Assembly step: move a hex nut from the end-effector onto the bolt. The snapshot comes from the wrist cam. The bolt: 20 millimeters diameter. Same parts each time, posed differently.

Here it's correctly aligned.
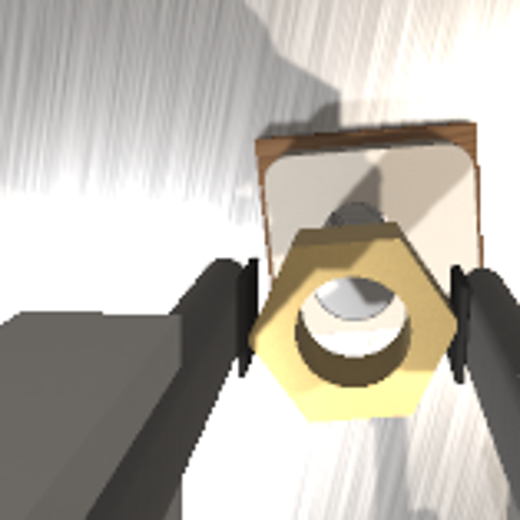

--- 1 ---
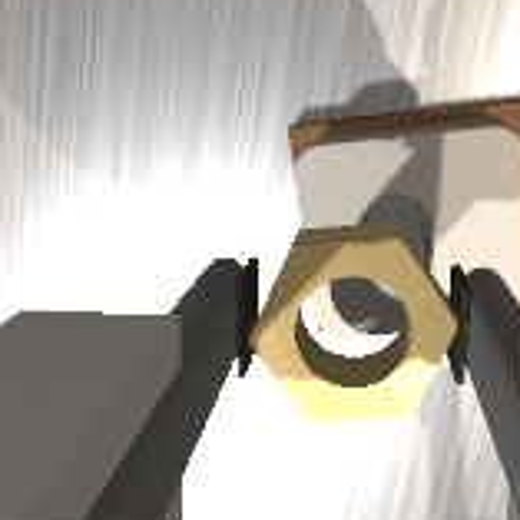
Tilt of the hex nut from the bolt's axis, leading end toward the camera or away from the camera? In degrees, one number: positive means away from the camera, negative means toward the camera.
4
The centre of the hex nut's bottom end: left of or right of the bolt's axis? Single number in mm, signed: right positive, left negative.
-3.2
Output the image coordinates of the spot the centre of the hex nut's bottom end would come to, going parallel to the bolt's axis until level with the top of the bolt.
(355, 303)

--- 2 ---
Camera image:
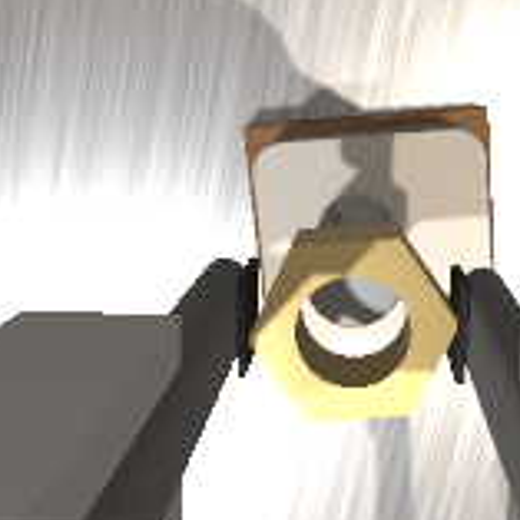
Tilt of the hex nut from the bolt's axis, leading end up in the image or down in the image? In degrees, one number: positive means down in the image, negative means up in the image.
0
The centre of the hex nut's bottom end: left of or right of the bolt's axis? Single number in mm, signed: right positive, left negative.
0.0
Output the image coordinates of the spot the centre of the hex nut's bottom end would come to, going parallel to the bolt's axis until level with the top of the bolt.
(354, 306)

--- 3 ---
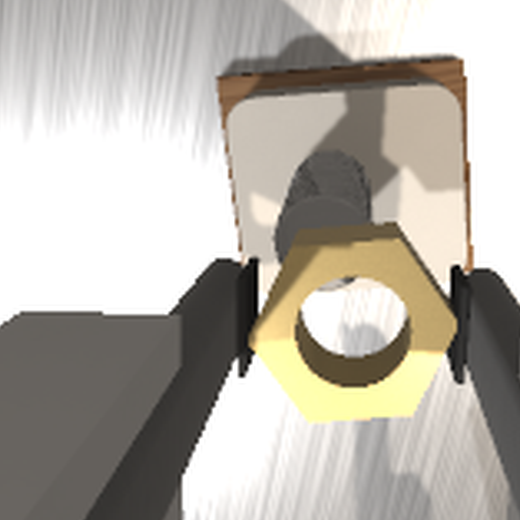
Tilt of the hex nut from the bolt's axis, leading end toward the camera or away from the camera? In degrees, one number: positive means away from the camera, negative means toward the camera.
5
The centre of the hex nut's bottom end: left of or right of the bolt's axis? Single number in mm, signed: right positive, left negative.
6.4
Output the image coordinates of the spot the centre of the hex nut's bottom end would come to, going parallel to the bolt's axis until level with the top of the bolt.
(354, 299)

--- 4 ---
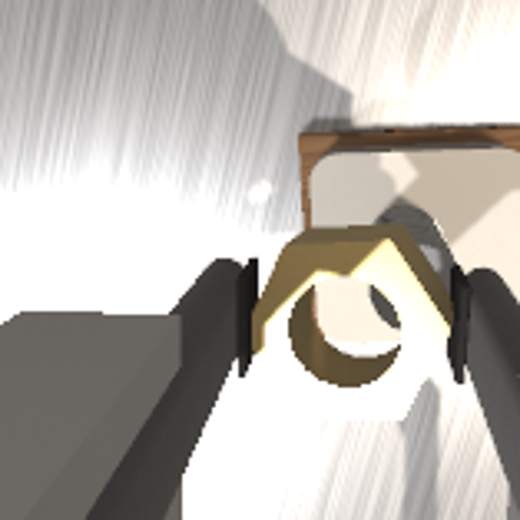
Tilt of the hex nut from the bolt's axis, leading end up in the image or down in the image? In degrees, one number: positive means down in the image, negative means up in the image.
0
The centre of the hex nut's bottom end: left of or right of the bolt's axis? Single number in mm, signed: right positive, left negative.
-11.1
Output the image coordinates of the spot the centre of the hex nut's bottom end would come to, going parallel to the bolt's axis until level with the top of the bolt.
(362, 293)

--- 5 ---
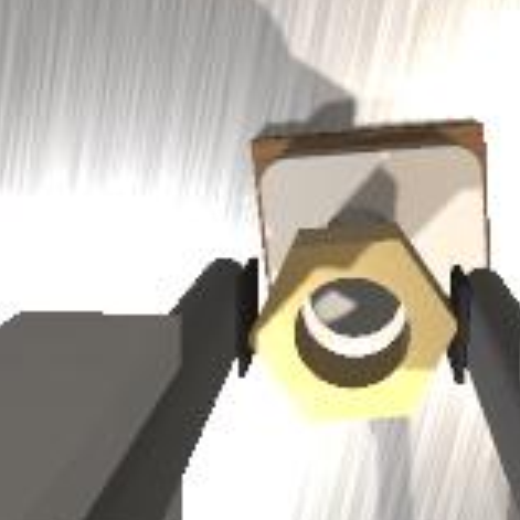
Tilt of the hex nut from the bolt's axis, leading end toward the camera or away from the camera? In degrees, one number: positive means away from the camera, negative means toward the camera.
0
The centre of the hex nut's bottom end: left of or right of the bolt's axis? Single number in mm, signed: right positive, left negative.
0.0
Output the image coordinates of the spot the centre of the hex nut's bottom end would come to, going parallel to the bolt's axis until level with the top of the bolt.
(355, 293)
